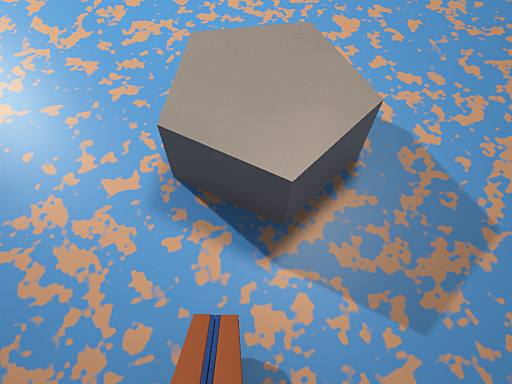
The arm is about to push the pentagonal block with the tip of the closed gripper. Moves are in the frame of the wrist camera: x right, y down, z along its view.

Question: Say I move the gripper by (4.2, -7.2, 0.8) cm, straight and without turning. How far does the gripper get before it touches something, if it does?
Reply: About 4.8 cm

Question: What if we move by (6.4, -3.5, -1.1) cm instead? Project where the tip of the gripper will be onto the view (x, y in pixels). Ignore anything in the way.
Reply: (430, 221)

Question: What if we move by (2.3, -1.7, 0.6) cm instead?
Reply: (284, 270)

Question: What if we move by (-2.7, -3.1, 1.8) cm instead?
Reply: (149, 225)

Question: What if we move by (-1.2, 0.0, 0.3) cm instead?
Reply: (182, 324)
